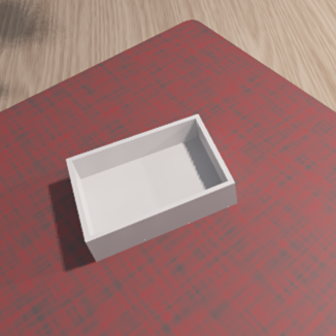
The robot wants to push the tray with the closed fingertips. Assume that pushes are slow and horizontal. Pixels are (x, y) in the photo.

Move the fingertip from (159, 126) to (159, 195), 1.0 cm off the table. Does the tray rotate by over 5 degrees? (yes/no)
yes
